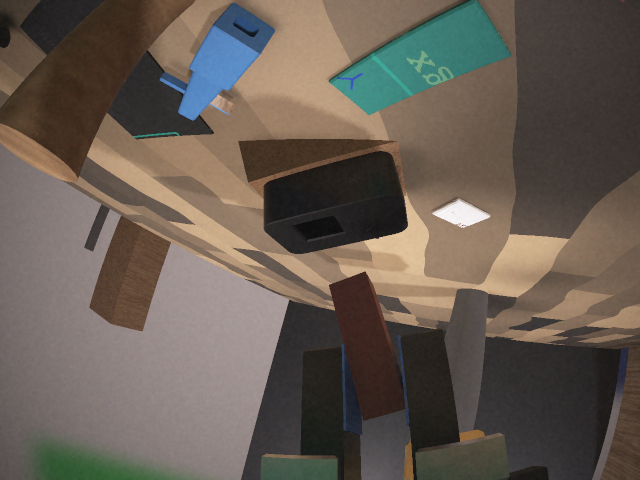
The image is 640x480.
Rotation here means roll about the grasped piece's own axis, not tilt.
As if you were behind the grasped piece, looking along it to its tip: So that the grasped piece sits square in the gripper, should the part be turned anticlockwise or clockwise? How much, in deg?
1 degree clockwise
